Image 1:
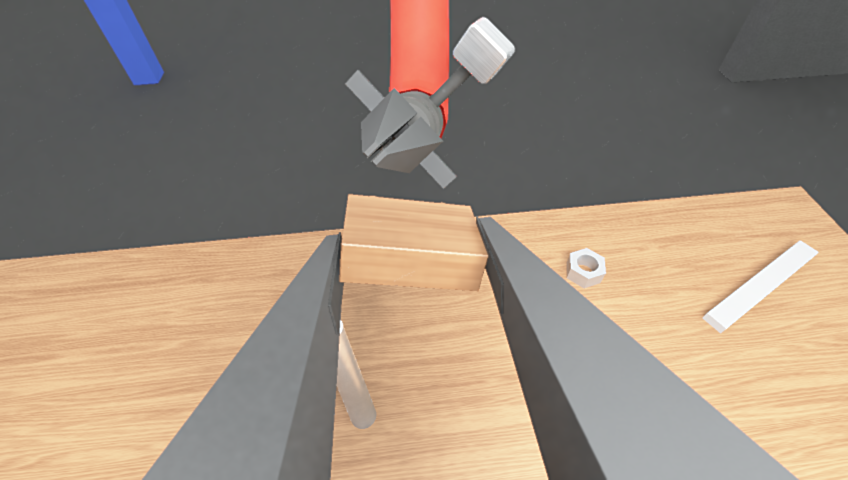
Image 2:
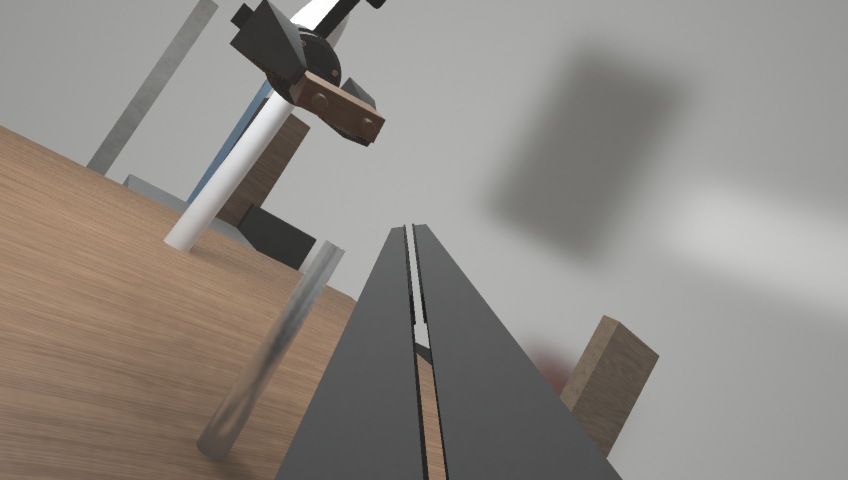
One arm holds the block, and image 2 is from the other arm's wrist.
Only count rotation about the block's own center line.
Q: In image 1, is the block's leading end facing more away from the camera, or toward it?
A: Away
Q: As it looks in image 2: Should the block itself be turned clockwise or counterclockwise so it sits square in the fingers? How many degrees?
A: 13.6° clockwise
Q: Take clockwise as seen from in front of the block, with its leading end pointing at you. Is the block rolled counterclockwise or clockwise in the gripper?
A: Counterclockwise
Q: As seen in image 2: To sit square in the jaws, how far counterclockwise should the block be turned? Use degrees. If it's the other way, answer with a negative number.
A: -13.6
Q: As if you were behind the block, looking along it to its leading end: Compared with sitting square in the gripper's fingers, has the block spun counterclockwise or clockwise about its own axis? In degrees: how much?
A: 13.6° clockwise
